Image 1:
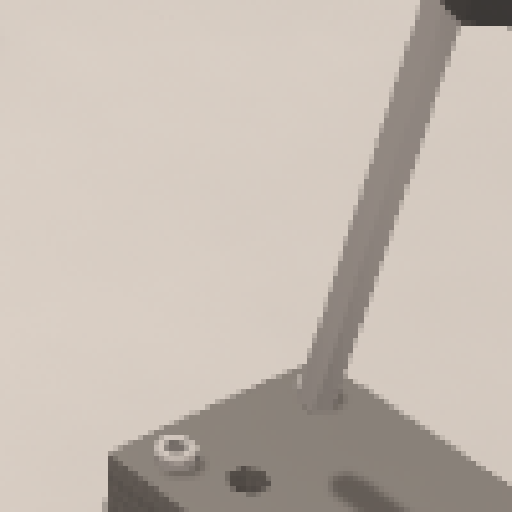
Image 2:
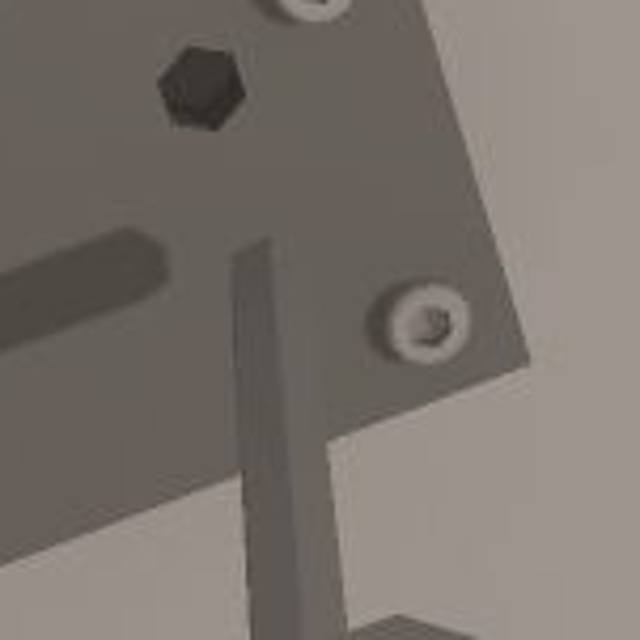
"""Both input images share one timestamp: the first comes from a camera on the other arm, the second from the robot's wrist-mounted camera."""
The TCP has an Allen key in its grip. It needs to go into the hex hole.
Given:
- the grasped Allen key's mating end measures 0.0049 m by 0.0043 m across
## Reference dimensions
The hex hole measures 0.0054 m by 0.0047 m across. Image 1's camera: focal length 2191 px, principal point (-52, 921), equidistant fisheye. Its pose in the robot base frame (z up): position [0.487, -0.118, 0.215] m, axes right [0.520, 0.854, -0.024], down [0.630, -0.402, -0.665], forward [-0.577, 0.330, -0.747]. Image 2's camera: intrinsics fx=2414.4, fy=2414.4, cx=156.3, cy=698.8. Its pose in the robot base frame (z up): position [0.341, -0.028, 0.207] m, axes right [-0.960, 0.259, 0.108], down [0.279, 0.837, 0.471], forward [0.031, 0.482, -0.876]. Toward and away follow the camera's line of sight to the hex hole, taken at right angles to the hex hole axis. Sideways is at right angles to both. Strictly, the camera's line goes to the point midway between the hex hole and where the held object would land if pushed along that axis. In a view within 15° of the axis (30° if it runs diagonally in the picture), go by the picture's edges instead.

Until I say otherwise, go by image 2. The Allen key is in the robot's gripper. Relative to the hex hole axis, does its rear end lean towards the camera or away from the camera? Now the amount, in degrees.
5° away

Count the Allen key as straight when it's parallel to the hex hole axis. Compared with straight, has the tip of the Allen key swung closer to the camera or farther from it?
closer

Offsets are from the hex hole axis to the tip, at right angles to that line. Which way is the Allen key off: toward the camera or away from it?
Away from the camera, 9 mm.

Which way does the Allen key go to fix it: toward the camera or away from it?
Toward the camera, 9 mm.

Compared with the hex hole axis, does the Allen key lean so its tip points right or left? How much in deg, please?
9° right

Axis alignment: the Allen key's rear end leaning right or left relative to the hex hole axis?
left

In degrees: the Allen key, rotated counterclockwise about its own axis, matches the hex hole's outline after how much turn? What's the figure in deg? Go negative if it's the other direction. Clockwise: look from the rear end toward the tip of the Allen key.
+20

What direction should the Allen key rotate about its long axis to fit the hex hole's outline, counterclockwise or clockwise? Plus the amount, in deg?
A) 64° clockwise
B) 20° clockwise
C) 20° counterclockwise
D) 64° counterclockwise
C
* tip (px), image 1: (314, 401)
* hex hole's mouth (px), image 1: (248, 480)
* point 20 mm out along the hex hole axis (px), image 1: (260, 332)
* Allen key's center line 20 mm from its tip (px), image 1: (361, 259)
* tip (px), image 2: (268, 271)
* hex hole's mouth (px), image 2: (202, 89)
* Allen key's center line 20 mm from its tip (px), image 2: (282, 448)
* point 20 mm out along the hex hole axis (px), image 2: (250, 186)
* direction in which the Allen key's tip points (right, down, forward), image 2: [0.00, -0.60, 0.80]
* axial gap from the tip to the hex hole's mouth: 7 mm
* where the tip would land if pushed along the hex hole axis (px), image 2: (250, 233)
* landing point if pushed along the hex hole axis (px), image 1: (309, 452)

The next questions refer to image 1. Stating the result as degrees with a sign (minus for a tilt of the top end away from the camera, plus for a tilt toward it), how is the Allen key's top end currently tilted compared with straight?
+2°

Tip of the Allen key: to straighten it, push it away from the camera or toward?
Toward

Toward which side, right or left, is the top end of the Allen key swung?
right
